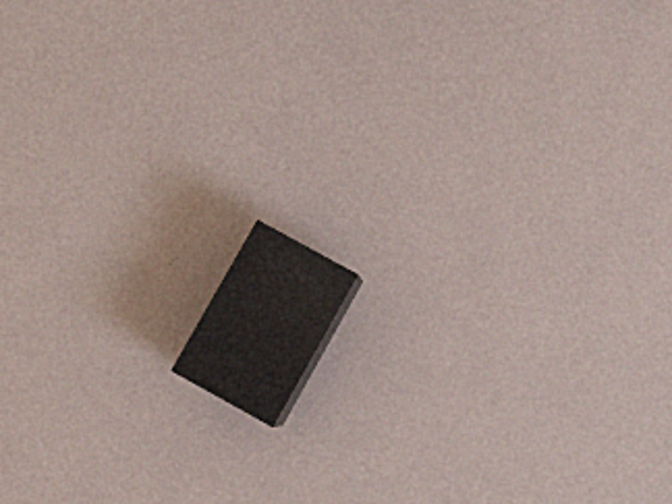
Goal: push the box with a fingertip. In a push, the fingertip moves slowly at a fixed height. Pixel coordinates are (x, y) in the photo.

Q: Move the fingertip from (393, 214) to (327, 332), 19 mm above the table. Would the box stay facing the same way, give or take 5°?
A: No
